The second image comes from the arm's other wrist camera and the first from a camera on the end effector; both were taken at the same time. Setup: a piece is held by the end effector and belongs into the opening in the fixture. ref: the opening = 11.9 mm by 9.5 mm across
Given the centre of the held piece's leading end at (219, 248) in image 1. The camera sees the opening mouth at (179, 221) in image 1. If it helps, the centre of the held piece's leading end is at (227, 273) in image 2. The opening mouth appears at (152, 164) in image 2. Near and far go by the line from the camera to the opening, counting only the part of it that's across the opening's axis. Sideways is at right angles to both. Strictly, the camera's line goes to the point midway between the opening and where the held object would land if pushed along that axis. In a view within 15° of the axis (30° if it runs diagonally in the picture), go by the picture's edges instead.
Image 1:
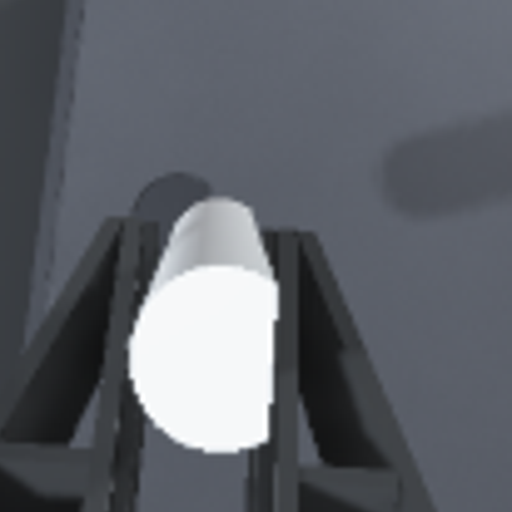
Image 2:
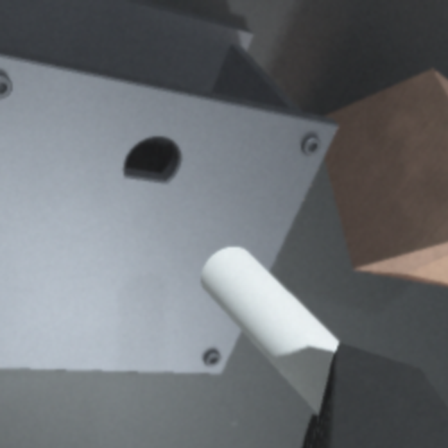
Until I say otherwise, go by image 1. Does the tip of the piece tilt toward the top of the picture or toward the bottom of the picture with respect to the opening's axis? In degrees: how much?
0°
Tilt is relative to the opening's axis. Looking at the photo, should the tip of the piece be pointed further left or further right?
It should be pointed further left.
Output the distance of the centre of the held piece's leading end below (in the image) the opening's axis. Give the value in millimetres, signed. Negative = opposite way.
1
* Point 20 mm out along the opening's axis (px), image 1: (198, 230)
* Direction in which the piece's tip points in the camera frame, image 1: [0.02, 0.16, 0.99]
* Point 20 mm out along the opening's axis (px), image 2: (192, 218)
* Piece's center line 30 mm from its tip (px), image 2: (308, 357)
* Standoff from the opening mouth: 38 mm
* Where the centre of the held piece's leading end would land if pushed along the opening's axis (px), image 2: (148, 163)
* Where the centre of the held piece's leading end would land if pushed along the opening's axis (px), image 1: (178, 229)
